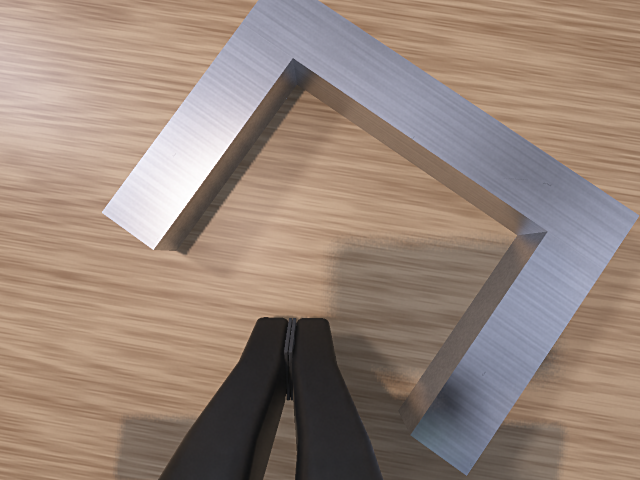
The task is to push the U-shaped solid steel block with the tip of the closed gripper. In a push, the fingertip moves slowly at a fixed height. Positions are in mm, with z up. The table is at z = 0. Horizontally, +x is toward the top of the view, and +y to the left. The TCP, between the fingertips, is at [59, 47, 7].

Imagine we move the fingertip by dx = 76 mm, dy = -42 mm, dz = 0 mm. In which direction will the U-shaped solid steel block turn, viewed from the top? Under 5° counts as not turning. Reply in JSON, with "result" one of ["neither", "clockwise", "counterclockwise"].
{"result": "neither"}
